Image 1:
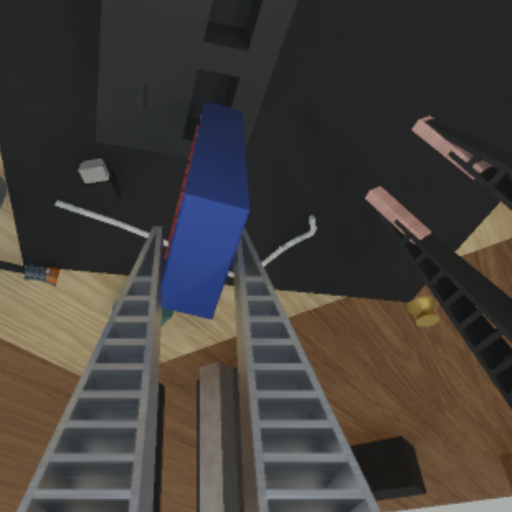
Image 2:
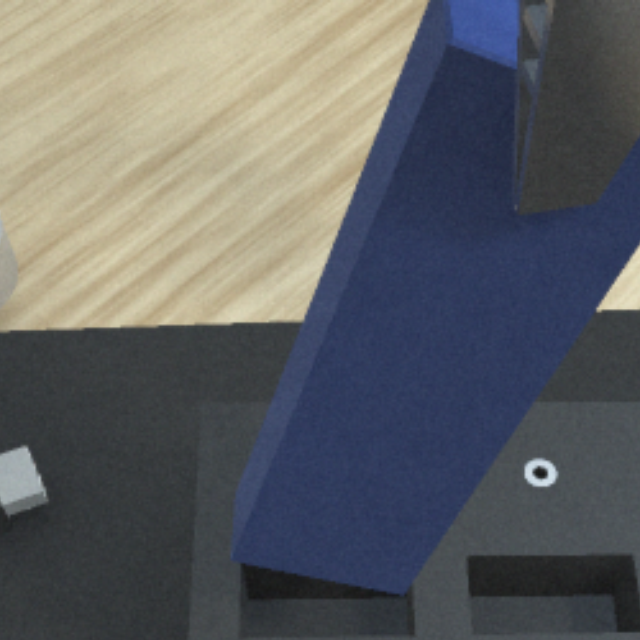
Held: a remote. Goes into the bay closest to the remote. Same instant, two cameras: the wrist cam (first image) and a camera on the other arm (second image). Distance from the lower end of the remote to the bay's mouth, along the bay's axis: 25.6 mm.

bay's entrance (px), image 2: [326, 596]
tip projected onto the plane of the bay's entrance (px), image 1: [211, 112]
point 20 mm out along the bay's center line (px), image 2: [325, 553]
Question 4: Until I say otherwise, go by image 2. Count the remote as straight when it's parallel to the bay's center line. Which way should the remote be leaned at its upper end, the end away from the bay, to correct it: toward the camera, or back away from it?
Toward the camera
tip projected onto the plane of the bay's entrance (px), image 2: [321, 602]
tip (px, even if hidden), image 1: [212, 144]
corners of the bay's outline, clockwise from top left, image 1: [197, 69], [240, 77], [220, 145], [182, 139]
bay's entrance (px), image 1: [209, 110]
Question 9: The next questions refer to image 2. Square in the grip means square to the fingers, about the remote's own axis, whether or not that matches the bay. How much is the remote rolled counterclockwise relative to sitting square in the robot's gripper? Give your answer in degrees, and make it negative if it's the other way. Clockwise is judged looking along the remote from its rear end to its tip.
-14
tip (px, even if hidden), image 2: [318, 546]
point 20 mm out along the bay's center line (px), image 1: [210, 134]
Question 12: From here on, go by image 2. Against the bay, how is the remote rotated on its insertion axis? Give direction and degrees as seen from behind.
Clockwise 2°
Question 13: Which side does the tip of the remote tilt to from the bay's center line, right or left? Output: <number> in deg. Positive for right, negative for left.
-19
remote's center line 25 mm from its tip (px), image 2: [359, 469]
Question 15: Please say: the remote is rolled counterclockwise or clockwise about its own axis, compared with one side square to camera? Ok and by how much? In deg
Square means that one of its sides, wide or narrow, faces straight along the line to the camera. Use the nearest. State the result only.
21 deg counterclockwise
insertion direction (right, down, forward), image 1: [0.00, -0.78, 0.63]
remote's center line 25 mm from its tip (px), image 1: [210, 162]
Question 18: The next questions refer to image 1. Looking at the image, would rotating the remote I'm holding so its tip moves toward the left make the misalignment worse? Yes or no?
No
